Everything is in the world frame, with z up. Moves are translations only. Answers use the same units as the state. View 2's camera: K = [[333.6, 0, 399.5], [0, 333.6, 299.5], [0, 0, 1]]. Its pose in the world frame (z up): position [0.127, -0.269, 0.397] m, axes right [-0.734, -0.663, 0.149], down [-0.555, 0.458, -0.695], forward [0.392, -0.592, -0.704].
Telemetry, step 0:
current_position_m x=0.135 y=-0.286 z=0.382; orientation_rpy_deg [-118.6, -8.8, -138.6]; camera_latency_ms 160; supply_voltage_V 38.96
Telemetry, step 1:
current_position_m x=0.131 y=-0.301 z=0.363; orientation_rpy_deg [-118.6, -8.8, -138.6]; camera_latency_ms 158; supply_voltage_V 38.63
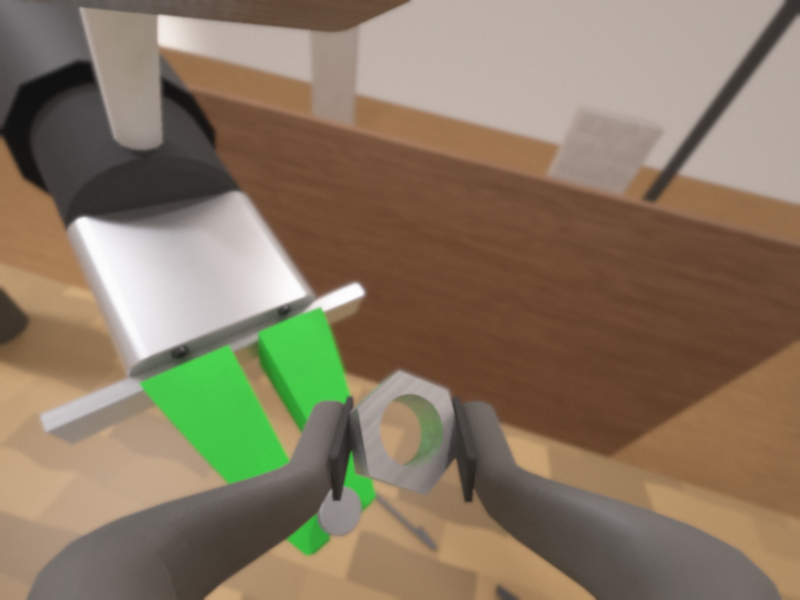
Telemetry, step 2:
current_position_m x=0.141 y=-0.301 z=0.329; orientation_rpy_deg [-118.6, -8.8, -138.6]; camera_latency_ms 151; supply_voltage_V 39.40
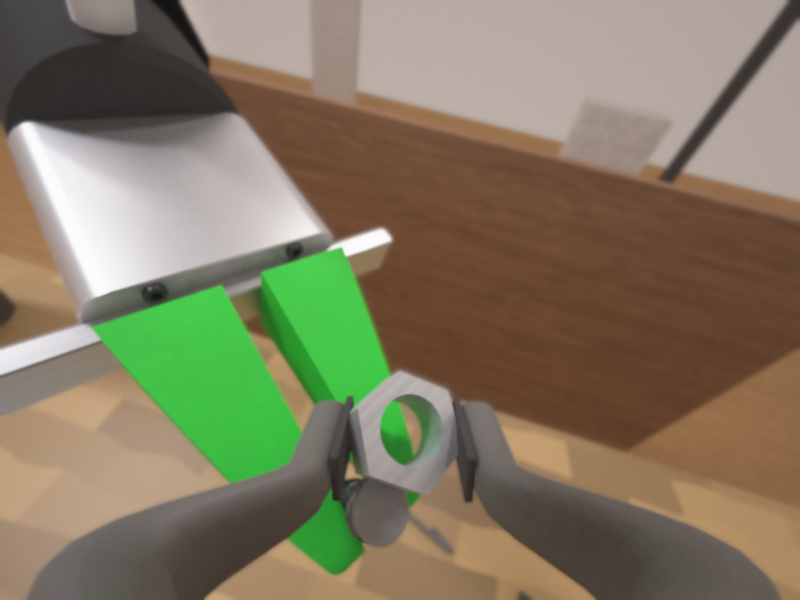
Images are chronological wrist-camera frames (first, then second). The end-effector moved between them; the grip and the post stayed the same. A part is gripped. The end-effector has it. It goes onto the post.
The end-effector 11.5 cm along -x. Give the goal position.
x=0.026 y=-0.301 z=0.329

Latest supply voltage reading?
39.40 V

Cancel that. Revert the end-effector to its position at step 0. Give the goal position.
x=0.135 y=-0.286 z=0.382

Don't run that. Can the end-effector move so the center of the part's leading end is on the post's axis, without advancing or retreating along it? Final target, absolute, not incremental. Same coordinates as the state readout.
x=0.133 y=-0.290 z=0.327
